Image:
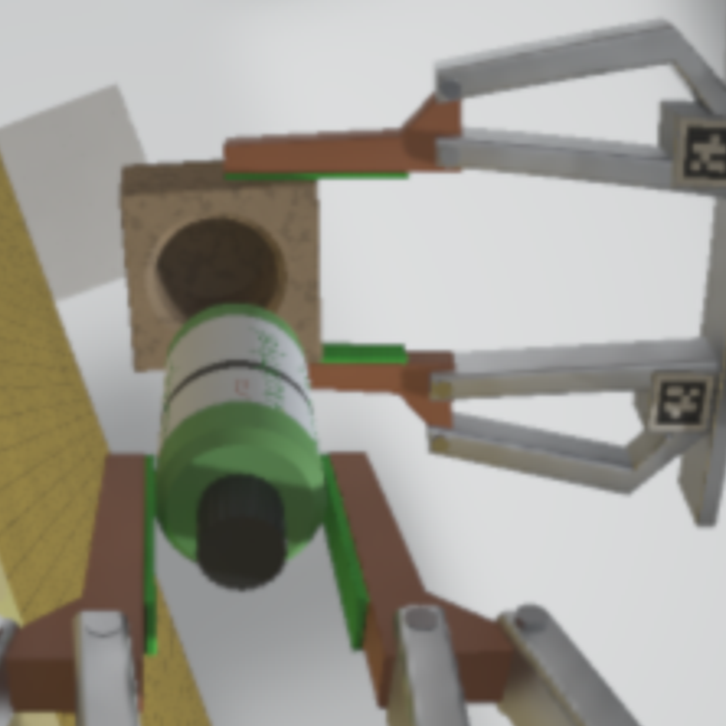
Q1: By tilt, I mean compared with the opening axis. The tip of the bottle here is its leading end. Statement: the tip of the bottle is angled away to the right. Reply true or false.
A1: true
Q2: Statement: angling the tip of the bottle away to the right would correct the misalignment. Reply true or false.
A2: false
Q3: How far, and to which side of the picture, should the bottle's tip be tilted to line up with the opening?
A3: 3° to the left
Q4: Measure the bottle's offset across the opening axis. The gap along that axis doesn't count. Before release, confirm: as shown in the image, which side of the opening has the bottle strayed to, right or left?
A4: Right
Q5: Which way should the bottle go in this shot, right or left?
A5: It should go left.
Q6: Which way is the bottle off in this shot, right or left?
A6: It's off to the right.
